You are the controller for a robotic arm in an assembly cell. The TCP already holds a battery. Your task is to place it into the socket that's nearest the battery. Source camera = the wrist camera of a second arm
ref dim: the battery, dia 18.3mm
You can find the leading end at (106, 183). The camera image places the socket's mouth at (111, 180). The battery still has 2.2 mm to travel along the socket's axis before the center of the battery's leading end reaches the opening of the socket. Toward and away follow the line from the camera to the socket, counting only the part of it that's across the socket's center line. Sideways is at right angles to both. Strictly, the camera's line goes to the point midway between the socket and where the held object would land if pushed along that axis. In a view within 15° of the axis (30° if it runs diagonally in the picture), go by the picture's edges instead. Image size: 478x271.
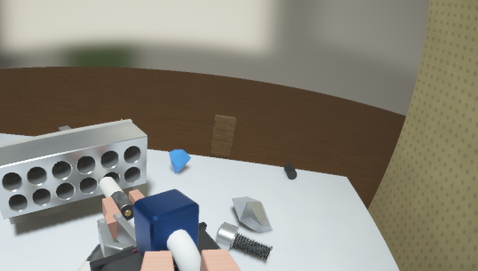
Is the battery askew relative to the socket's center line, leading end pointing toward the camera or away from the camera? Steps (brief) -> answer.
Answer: Leading end at (106, 183)
50 mm back along its center line: (122, 205)
If it were straight, that would be at (123, 209)
The difference has a component of 4.5 px toward the camera
At about 0.73 px/mm, that's 4.5 / 0.73 = 6.2 mm
Its tail end leans asin(6.2 / 50) = 7° that way, so its leading end points away from the camera
=> Away
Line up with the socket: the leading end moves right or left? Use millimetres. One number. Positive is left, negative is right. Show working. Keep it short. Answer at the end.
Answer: Leading end at (106, 183), socket at (111, 180)
Gap along the axis ≈ 2.2 mm
Pushed straight in, it lands at (106, 182)
Its miss has a component of 5.5 px left
Scale that way ≈ 0.88 px/mm
Offset = 5.5 / 0.88 = 6.2 mm
=> -6.2
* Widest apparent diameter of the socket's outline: 18 px
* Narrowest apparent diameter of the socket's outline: 14 px
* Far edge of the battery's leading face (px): (110, 189)
